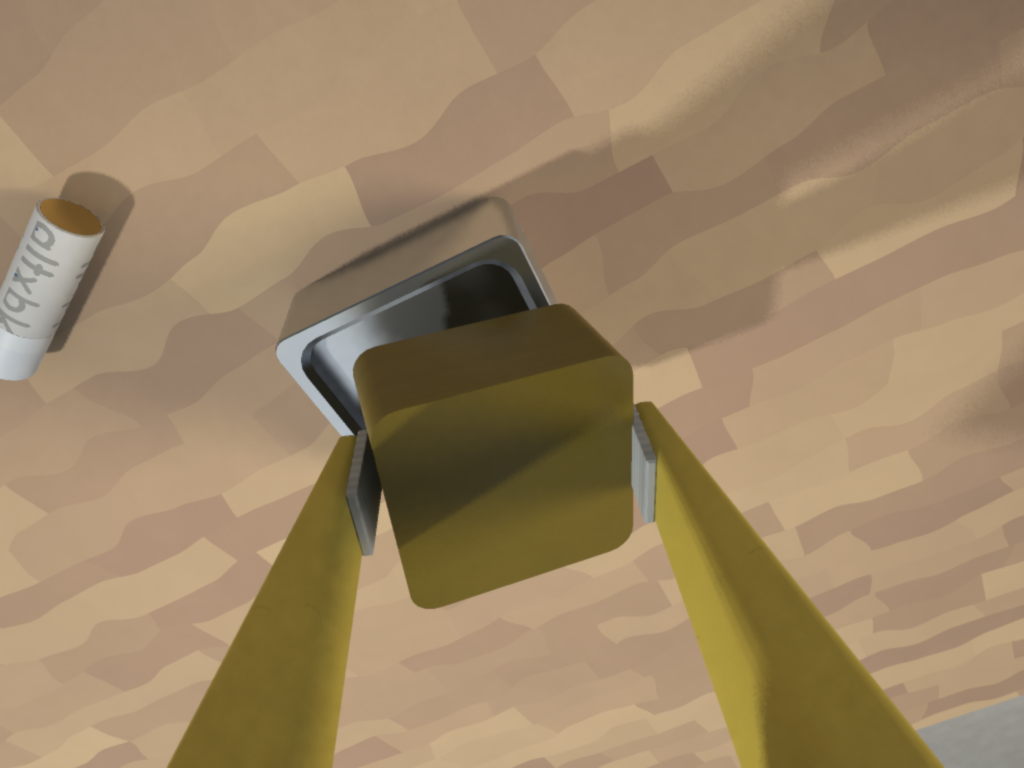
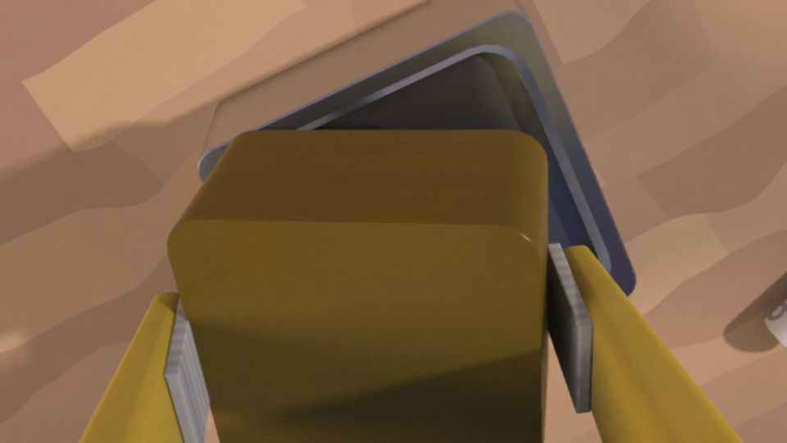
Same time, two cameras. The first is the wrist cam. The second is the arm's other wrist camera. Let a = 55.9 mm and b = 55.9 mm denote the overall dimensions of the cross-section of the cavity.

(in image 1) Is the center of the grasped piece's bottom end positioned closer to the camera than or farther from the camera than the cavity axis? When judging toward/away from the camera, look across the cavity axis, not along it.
farther

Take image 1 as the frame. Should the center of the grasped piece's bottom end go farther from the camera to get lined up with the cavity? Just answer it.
no

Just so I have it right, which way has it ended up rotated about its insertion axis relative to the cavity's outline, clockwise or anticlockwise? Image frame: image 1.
Clockwise

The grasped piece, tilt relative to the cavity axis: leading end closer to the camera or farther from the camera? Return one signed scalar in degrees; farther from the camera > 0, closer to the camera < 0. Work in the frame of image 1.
5

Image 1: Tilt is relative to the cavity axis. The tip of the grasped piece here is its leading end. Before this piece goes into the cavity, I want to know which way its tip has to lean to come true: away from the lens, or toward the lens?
Toward the lens

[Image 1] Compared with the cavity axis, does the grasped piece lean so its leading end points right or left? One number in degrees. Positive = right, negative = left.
-13

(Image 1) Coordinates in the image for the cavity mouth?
(451, 390)

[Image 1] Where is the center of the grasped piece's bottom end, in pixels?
(481, 422)

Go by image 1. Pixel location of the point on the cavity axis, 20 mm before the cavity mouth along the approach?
(453, 439)

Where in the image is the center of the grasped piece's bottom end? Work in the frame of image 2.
(393, 265)

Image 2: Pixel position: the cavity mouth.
(427, 231)

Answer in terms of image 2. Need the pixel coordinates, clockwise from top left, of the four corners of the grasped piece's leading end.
(220, 130), (547, 129), (548, 386), (273, 372)

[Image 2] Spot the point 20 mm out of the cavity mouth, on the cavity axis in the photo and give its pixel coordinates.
(436, 287)

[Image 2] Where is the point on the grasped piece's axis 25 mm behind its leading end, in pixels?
(366, 358)

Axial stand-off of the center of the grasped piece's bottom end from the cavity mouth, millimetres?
13.4 mm

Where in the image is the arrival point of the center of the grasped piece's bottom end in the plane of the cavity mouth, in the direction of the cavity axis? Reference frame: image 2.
(390, 229)

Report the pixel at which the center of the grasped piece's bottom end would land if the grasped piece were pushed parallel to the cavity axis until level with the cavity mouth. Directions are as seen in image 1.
(478, 391)

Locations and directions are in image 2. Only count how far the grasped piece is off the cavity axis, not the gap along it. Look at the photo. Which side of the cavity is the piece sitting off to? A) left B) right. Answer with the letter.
A

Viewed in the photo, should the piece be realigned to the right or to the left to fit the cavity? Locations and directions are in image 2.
Right
